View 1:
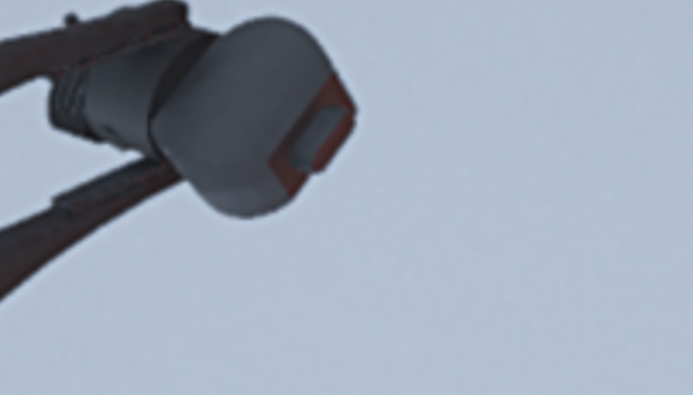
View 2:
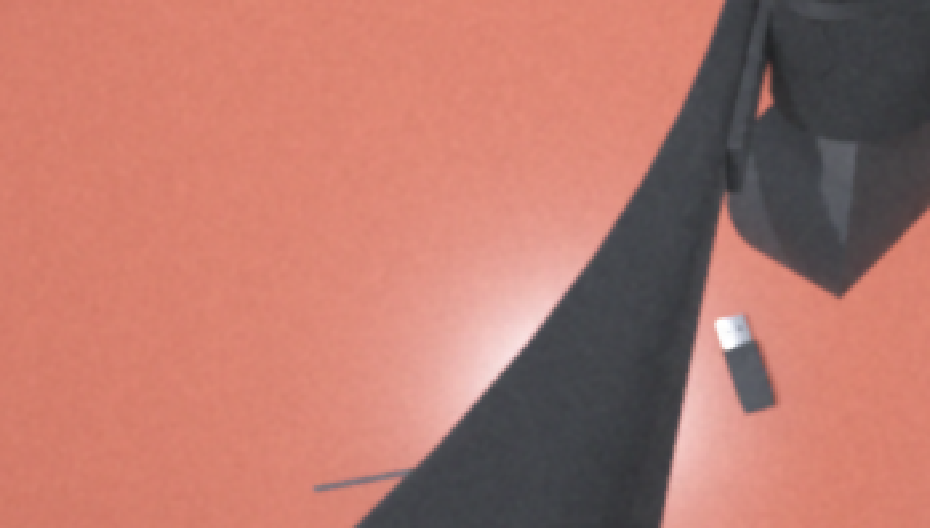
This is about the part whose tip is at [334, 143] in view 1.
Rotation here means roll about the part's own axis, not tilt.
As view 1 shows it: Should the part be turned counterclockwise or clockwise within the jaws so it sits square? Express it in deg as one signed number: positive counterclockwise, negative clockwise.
-32
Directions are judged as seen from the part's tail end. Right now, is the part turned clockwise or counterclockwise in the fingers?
clockwise
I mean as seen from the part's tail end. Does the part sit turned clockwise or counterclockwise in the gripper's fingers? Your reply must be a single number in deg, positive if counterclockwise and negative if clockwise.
-32
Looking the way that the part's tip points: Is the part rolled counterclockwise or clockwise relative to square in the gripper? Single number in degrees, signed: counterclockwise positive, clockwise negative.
-32
